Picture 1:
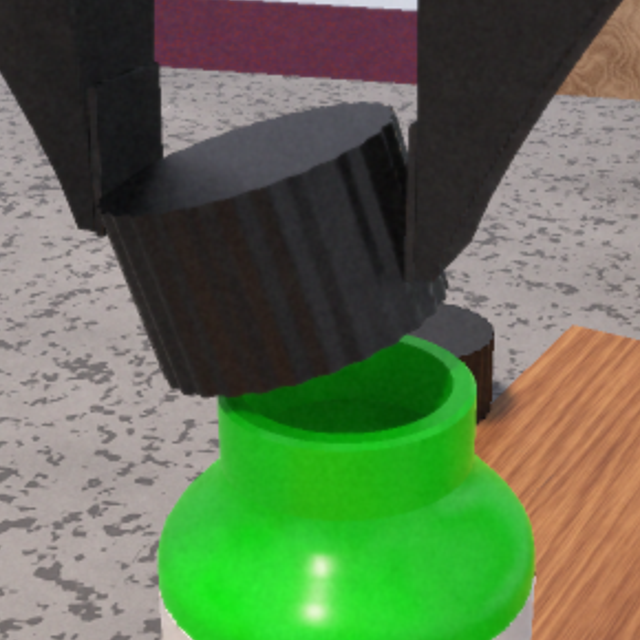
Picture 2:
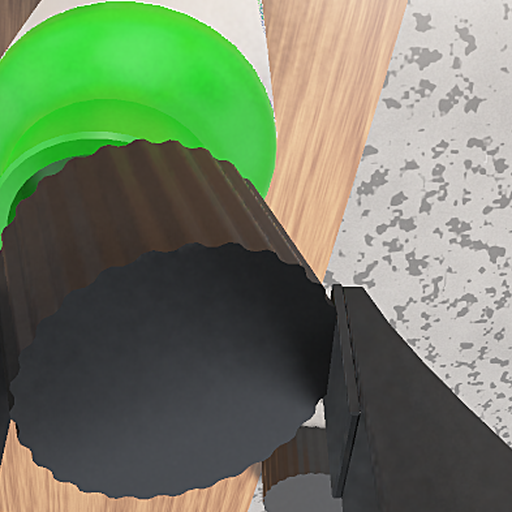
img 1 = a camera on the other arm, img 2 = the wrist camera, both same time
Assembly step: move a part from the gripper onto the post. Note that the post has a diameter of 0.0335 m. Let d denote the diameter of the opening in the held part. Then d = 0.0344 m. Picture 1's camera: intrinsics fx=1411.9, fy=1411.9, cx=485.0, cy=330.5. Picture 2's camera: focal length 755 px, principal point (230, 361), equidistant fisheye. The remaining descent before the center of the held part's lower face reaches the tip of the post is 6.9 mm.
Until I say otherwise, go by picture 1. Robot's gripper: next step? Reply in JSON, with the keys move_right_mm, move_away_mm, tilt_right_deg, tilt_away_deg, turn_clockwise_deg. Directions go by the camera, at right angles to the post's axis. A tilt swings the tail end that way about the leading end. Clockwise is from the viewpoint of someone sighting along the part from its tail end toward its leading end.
{"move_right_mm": 5.1, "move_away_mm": -2.1, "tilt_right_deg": 17, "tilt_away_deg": -5, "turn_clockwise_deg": 0}
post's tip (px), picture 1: (347, 381)
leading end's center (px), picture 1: (306, 326)
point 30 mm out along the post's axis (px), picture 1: (346, 160)
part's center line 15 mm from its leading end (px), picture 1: (268, 218)
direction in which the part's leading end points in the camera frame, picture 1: [0.27, 0.89, 0.36]
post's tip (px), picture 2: (102, 239)
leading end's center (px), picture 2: (136, 269)
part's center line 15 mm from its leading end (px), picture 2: (163, 340)
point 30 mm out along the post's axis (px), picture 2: (68, 398)
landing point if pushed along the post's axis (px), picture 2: (141, 238)
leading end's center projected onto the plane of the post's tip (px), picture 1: (307, 374)
